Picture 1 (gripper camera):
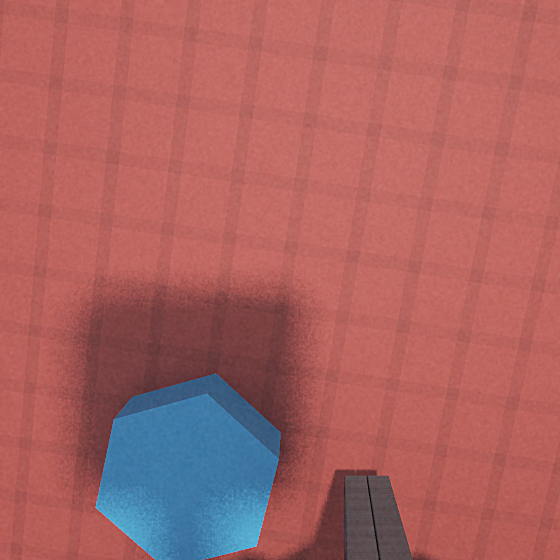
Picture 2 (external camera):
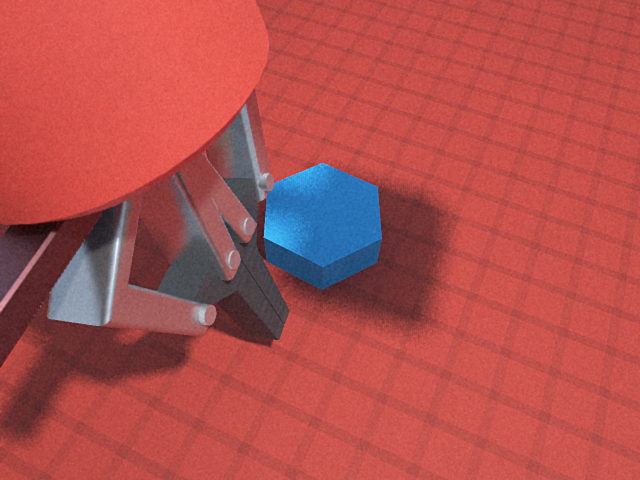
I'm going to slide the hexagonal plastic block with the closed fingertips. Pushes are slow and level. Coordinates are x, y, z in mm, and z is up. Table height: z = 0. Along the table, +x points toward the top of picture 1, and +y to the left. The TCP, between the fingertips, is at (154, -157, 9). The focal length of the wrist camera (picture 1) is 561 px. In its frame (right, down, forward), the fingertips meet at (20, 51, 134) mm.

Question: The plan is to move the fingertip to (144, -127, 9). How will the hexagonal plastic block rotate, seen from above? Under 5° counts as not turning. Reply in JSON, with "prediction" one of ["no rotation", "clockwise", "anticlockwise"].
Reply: {"prediction": "clockwise"}
